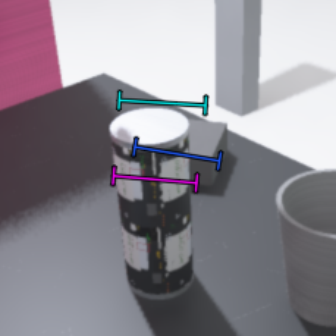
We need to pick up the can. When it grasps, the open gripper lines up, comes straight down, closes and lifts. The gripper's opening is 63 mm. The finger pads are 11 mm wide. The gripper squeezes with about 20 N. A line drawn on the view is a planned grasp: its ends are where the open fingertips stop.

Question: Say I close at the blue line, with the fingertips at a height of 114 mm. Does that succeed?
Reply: No
